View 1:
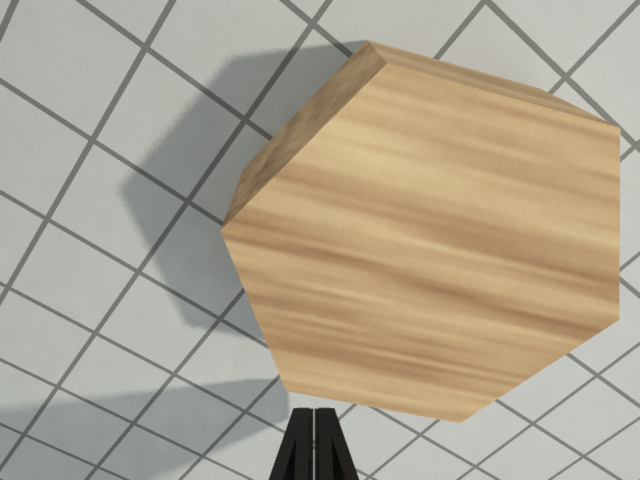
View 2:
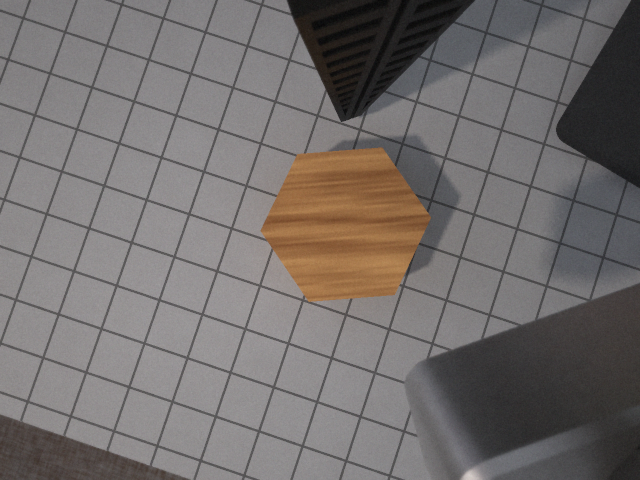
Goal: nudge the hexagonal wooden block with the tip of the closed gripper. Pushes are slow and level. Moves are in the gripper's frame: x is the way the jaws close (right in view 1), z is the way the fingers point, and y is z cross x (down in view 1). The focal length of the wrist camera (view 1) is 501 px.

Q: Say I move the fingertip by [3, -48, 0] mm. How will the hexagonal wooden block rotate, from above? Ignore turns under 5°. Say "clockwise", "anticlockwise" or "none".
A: clockwise

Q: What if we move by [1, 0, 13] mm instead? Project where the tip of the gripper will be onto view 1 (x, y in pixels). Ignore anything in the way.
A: [318, 393]

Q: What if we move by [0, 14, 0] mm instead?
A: [313, 465]

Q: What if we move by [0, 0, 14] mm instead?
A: [313, 390]
